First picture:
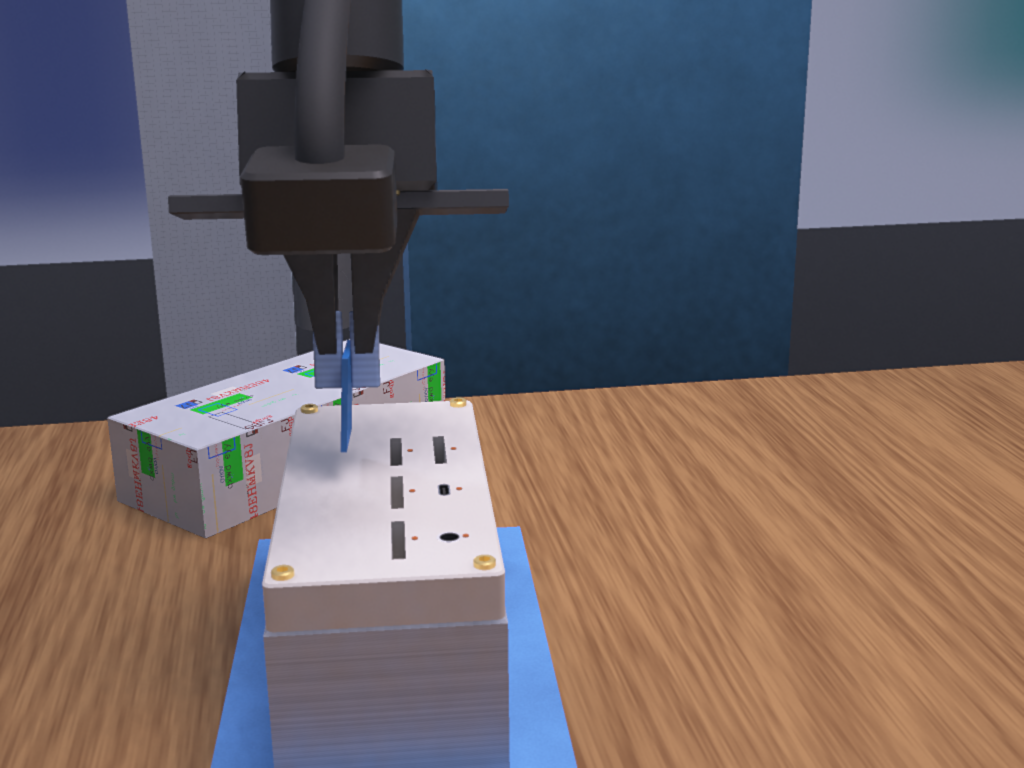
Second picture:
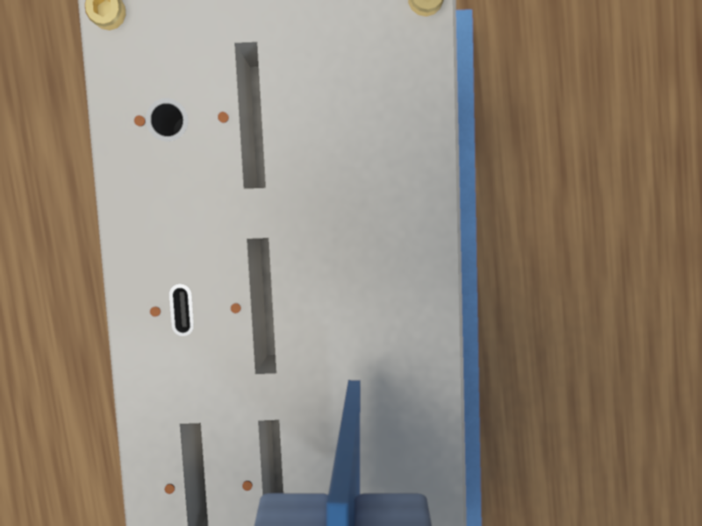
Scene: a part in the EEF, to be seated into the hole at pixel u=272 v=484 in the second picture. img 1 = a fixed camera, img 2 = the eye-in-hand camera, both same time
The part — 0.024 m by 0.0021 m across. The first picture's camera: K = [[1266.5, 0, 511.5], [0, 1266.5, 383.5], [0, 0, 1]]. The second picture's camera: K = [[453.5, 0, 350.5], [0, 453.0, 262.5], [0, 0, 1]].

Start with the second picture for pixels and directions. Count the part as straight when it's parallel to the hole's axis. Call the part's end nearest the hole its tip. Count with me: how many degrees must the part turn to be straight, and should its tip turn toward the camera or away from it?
3 degrees, away from the camera.

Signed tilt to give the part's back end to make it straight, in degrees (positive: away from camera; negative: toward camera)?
-3°

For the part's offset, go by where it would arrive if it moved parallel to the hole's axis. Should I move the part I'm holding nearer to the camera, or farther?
I should move it farther.

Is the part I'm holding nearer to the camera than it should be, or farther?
It's nearer than it should be.

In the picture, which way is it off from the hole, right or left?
right

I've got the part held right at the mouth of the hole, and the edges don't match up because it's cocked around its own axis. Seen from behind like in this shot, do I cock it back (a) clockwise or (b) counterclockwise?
b

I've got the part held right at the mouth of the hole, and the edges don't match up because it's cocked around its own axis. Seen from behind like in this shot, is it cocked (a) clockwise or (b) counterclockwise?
a

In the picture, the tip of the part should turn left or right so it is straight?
left

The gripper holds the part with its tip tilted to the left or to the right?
The tip is tilted to the right.
